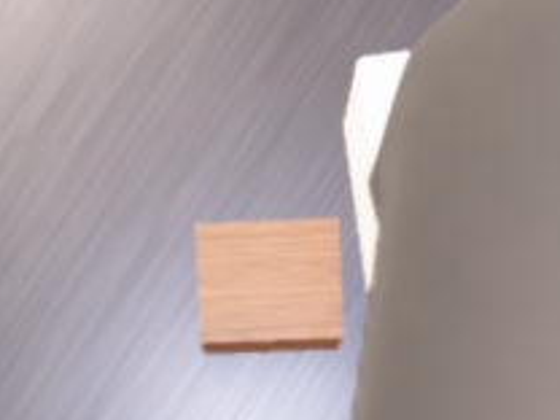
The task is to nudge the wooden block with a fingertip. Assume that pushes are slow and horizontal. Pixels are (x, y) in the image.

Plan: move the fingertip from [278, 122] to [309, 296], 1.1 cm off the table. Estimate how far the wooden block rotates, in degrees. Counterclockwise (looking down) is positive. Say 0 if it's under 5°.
-41
